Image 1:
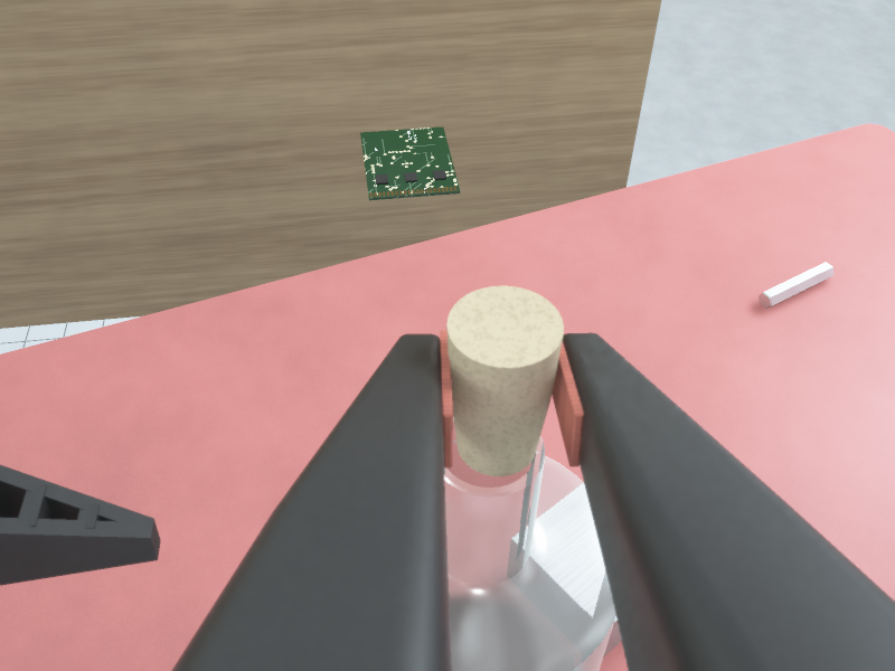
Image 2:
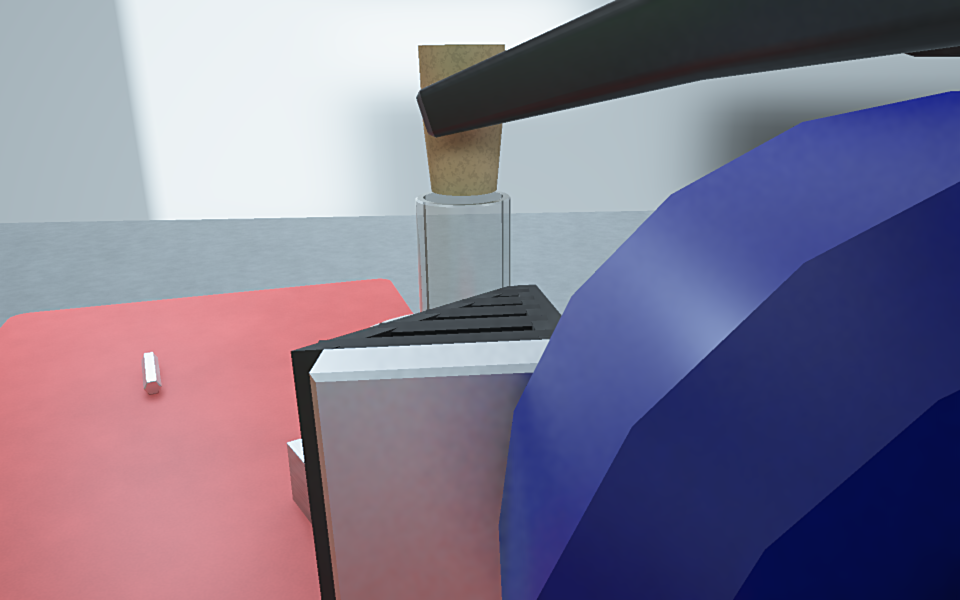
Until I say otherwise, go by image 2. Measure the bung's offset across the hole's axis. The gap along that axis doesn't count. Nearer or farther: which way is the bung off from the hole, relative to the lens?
Farther
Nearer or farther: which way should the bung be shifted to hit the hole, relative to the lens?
Nearer
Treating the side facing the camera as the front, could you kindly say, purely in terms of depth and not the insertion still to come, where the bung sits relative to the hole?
Behind it
